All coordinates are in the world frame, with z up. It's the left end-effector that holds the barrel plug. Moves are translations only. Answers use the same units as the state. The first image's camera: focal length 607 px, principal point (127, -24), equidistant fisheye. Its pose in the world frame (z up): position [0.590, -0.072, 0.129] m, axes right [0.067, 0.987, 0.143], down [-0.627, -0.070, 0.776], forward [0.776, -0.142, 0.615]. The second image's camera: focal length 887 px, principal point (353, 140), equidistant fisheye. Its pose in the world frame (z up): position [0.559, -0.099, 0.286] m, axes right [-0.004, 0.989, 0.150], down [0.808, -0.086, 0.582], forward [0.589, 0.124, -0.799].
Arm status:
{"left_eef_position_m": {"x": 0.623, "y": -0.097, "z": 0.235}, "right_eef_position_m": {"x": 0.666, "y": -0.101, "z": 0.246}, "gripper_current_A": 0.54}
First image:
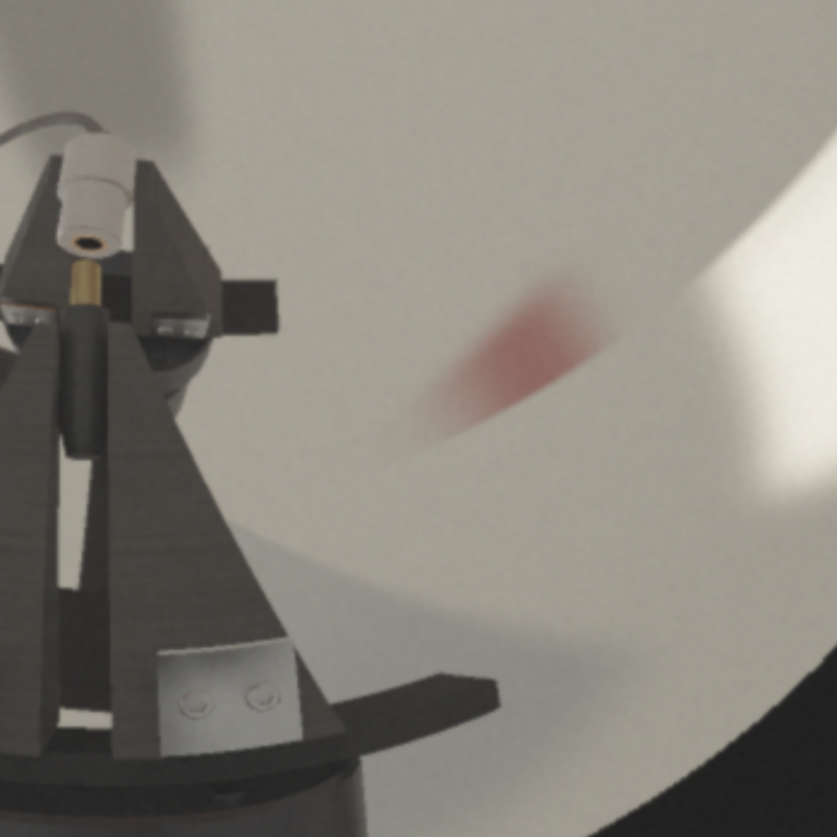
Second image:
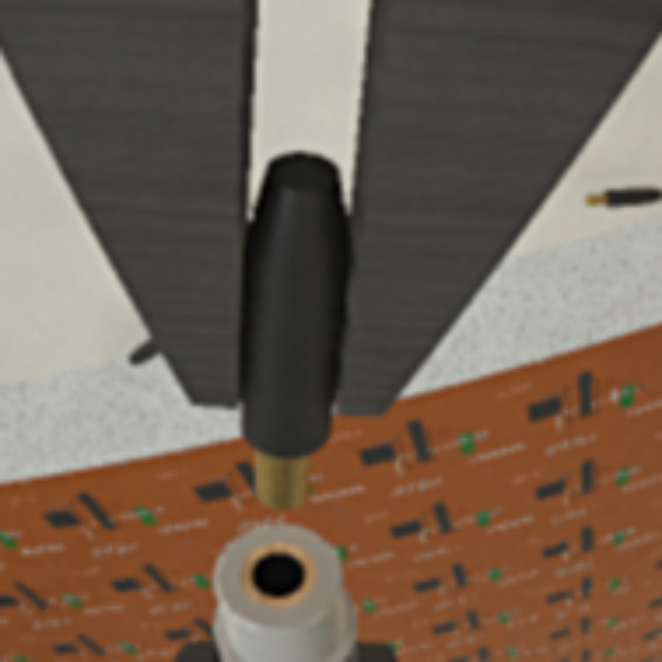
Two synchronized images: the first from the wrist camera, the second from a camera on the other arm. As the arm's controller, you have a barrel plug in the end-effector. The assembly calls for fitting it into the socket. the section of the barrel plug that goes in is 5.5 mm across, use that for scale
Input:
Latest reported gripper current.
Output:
0.54 A
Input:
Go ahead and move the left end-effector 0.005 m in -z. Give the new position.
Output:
{"x": 0.623, "y": -0.097, "z": 0.230}
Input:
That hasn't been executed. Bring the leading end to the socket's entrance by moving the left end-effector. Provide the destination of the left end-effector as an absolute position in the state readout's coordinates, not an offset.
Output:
{"x": 0.630, "y": -0.098, "z": 0.241}
